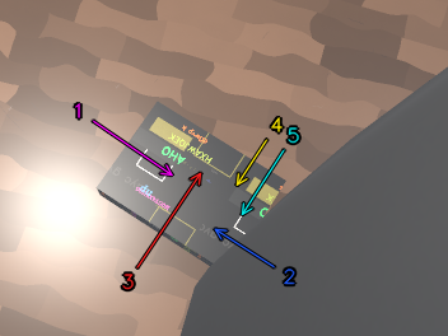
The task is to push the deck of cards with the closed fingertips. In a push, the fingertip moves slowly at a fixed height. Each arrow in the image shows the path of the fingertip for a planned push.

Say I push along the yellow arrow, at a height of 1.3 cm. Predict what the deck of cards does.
It slides, and turns clockwise by about 15° (seen from above).
